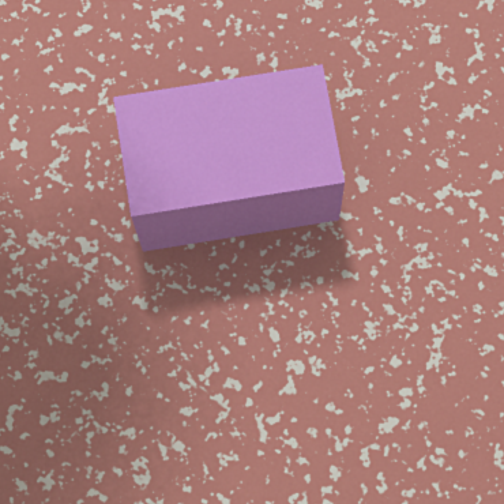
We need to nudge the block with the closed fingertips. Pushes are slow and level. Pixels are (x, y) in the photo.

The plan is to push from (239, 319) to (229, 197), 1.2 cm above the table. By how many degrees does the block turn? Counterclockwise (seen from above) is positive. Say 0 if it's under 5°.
0
